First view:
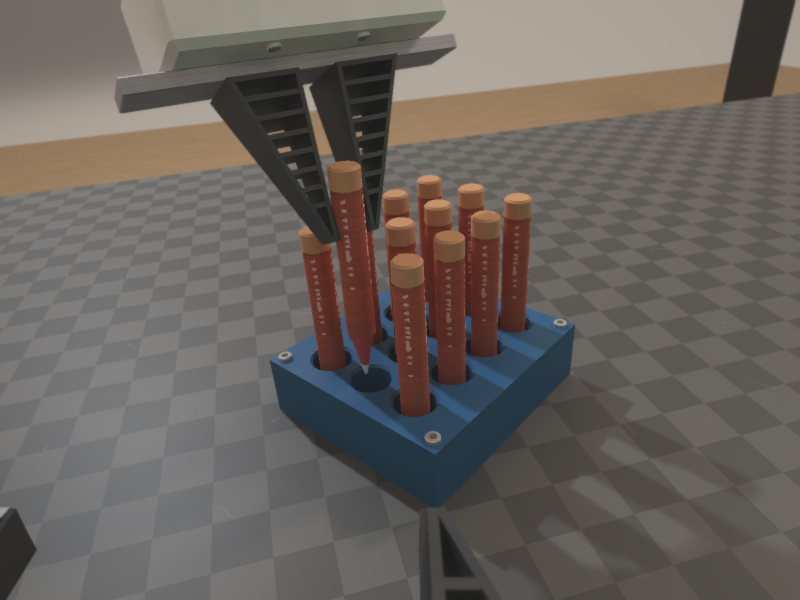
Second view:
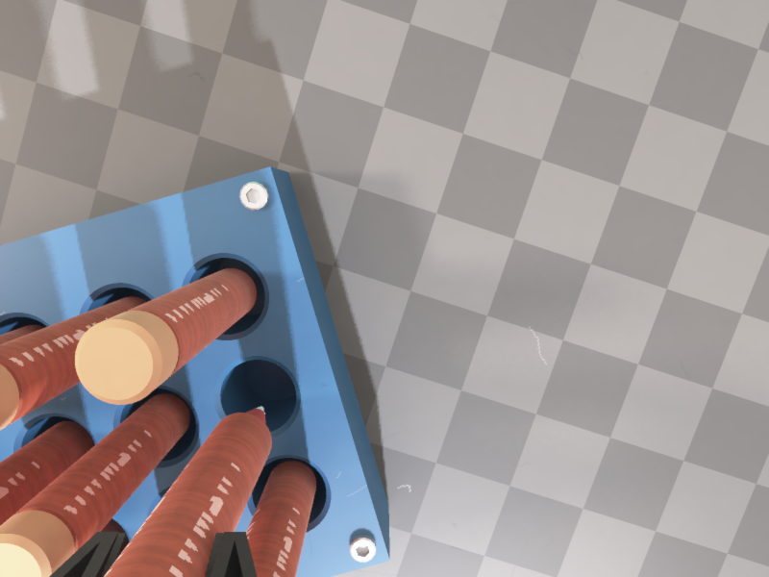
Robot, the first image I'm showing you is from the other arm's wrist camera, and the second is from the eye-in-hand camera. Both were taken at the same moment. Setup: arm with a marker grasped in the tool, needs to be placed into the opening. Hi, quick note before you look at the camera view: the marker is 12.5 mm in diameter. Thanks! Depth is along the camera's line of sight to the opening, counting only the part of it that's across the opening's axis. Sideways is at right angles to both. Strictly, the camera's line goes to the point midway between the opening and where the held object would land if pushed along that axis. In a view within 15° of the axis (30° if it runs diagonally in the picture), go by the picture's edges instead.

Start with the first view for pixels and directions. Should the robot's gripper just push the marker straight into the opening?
Yes. It's lined up and straight, so push it straight in.
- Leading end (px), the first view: (366, 372)
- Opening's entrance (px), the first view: (371, 377)
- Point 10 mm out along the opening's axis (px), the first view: (369, 359)
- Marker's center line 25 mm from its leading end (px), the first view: (361, 326)
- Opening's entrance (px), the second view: (257, 398)
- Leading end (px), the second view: (261, 408)
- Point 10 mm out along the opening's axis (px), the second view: (249, 411)
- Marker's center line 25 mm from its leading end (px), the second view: (239, 446)
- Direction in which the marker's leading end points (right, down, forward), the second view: [0.00, -0.13, 0.99]
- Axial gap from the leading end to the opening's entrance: 2.1 mm
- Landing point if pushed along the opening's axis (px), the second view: (262, 406)
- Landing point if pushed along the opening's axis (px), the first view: (366, 376)
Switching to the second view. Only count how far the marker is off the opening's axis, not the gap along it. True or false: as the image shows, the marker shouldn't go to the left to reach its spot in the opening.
False
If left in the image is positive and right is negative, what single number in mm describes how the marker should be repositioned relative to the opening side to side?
+2.1 mm
